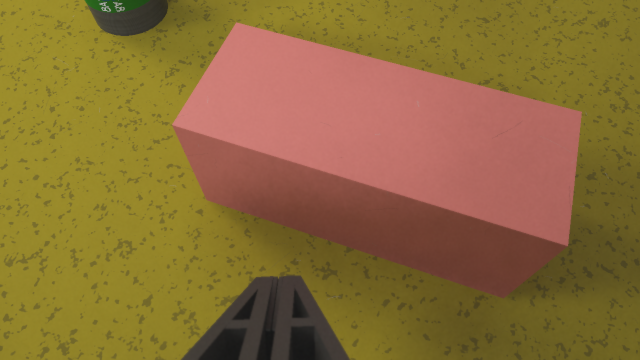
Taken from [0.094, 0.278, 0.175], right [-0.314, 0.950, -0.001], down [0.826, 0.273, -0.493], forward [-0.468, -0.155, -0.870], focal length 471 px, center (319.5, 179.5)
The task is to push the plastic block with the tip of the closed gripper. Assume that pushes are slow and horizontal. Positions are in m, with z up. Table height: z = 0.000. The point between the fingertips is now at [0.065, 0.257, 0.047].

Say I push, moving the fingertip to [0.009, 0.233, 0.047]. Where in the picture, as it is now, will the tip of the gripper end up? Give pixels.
[273, 124]

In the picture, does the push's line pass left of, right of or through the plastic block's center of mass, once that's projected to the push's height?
Left of it

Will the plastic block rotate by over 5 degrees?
Yes

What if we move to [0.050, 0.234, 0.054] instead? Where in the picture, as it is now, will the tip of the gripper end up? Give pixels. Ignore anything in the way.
[221, 222]

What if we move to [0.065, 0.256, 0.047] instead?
[279, 301]
